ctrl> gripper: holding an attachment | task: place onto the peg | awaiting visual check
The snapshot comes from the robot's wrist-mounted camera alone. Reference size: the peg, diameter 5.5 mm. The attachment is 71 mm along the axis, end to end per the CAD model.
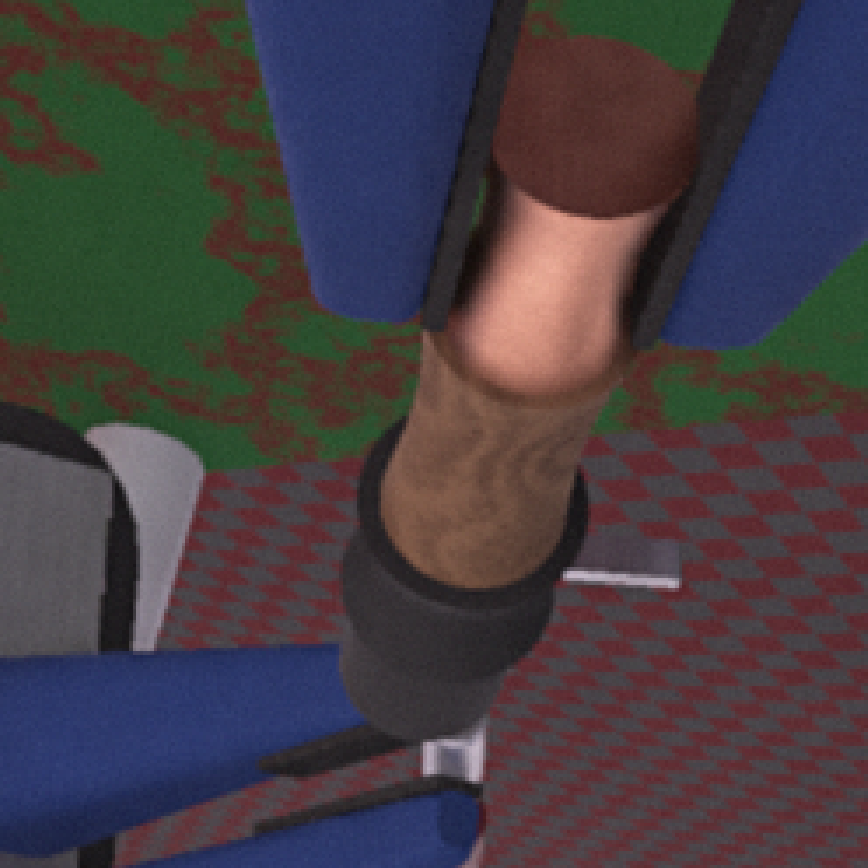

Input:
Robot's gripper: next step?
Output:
Tilt the attachment's back end 6° left and 6° towards the camera, pivoting on its leading end. Shift the attachment 3.1 mm right and 1.1 mm towards the camera. Then guide it straight on.
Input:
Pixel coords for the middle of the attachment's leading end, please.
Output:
(420, 666)
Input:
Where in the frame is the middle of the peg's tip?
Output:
(457, 715)
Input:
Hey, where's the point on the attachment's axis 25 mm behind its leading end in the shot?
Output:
(464, 532)
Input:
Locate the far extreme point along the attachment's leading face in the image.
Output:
(423, 592)
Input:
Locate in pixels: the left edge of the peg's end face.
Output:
(430, 714)
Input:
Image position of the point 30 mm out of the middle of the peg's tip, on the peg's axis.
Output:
(465, 604)
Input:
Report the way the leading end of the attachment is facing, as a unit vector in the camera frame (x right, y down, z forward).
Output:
[-0.03, 0.34, 0.94]
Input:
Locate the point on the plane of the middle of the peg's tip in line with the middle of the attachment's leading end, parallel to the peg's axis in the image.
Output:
(420, 700)
